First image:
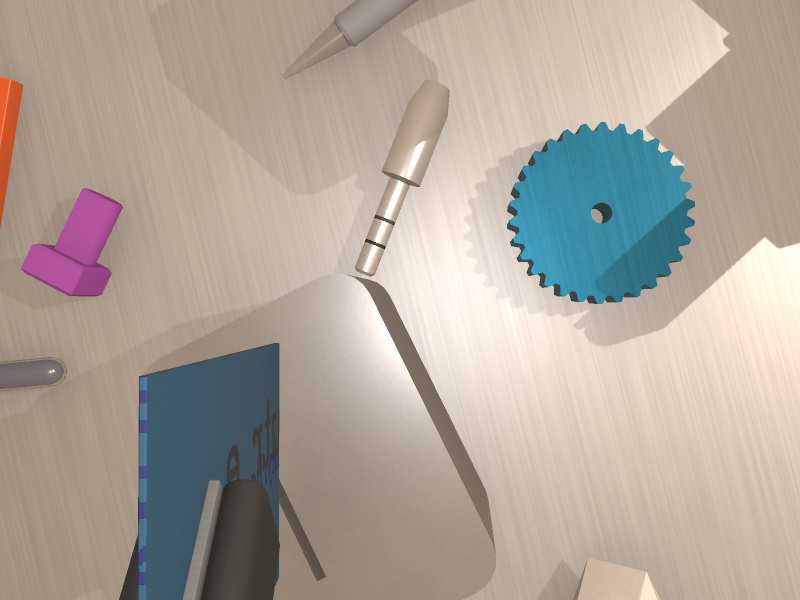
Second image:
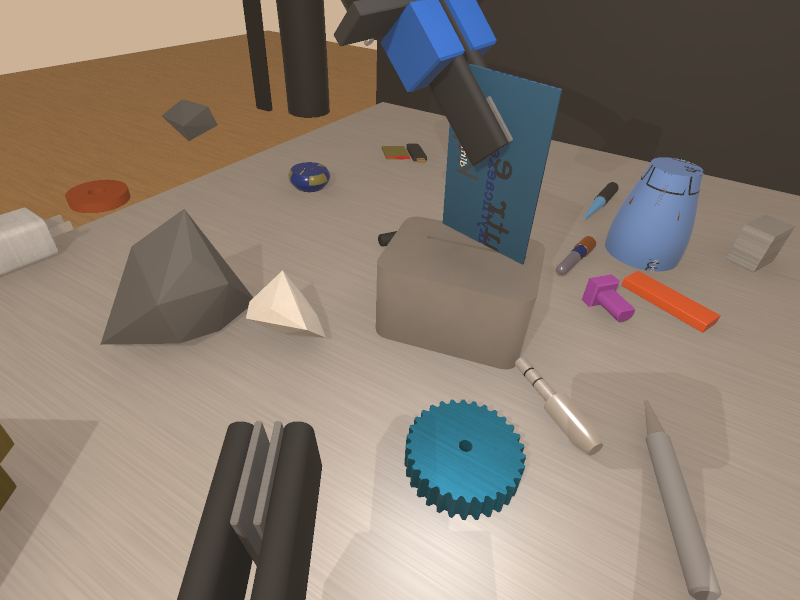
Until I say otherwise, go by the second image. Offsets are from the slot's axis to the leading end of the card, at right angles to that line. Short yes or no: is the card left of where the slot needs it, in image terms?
No
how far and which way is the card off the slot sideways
2 mm right
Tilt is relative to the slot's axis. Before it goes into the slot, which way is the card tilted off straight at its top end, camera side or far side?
Camera side
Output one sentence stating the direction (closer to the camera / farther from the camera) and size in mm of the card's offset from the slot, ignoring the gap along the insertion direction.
The card is 5 mm closer to the camera.
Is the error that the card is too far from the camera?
No
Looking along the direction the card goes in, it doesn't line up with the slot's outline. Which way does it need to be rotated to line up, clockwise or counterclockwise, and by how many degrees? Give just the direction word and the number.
counterclockwise 26
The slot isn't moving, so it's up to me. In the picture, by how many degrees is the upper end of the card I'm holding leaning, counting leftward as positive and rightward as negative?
2°
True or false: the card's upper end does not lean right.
true
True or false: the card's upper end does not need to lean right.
false
